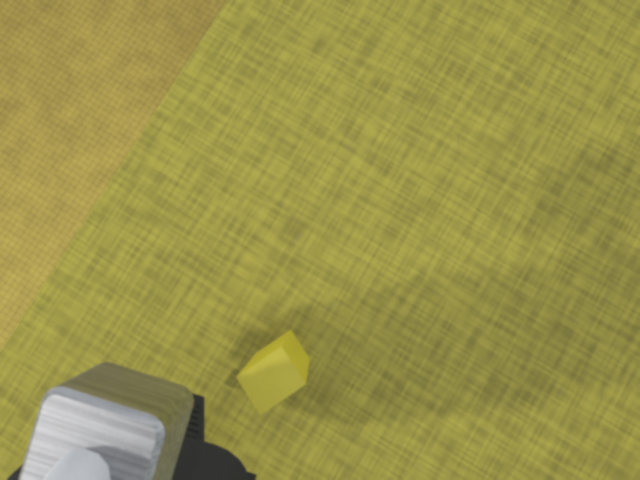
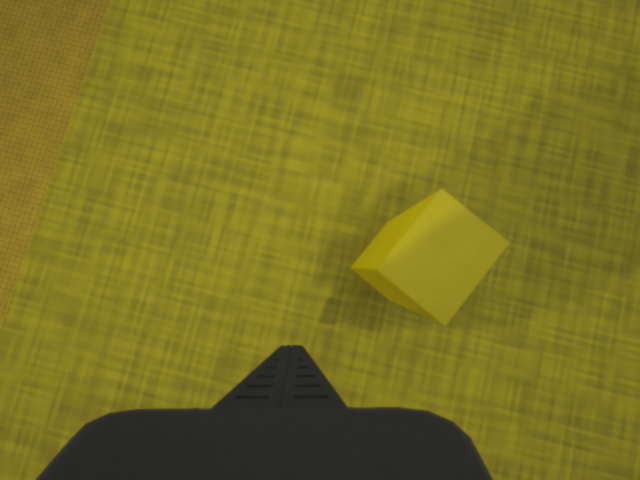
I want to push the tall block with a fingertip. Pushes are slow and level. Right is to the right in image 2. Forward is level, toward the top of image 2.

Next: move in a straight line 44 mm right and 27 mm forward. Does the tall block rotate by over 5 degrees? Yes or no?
Yes
